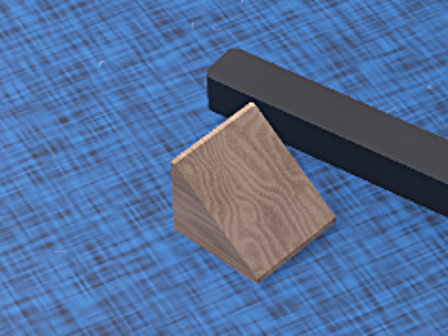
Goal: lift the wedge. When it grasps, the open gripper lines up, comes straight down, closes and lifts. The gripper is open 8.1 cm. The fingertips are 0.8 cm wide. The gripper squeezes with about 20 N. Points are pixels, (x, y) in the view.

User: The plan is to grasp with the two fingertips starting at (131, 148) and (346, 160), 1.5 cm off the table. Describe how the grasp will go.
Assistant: It slips out as the fingers close.
